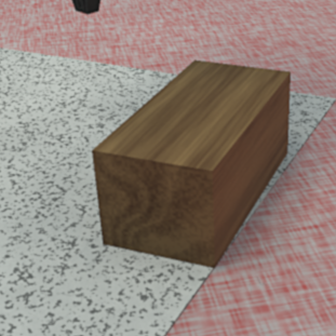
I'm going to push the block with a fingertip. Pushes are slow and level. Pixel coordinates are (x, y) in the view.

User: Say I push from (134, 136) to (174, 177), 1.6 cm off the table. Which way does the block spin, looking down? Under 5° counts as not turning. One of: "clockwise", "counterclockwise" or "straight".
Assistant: counterclockwise
